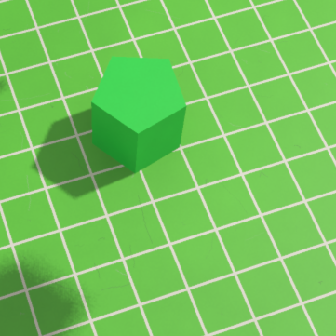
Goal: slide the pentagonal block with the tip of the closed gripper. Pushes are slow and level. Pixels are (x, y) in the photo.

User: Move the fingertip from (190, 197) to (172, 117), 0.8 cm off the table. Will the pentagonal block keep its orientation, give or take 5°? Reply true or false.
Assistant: false
